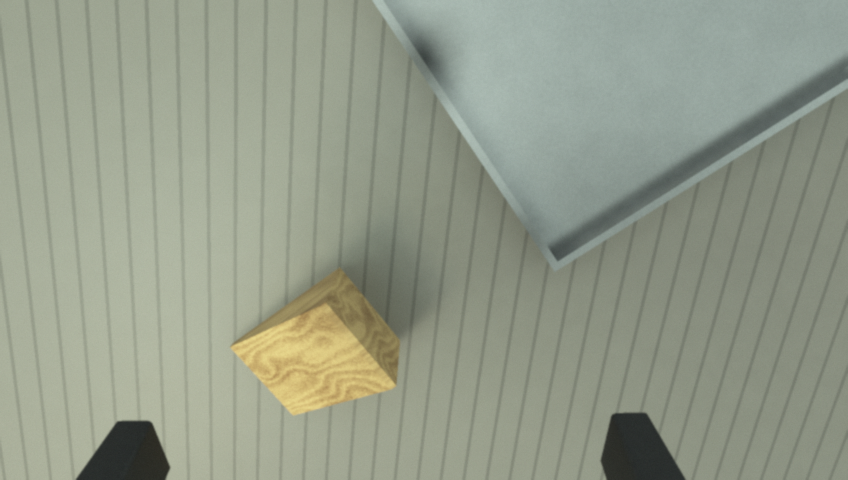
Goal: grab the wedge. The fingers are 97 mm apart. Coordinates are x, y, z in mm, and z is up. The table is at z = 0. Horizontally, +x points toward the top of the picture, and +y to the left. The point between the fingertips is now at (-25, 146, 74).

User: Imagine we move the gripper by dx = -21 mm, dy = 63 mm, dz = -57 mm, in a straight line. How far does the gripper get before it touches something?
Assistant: About 69 mm

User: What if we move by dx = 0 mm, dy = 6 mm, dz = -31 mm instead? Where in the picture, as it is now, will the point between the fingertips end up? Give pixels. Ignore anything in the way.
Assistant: (367, 369)
